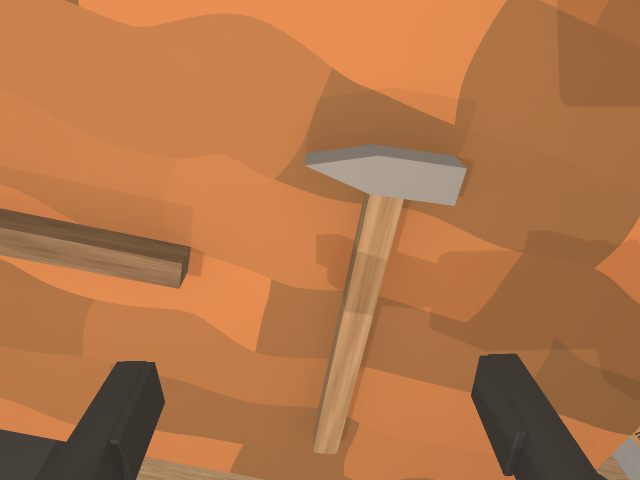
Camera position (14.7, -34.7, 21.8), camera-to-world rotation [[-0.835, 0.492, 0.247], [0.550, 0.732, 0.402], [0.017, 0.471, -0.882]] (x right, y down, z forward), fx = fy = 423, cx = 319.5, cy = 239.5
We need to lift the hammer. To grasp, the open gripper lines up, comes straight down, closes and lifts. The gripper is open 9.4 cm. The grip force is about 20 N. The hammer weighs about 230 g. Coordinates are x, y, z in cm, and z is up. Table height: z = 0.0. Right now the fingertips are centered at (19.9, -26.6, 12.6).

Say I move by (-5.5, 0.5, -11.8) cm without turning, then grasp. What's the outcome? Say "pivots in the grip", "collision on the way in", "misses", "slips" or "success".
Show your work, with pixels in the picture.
Open fingertips: (317, 168) and (498, 165)
Their height above the table: 0.7 cm
Way in: a finger hits the hammer at (317, 170).
Answer: collision on the way in
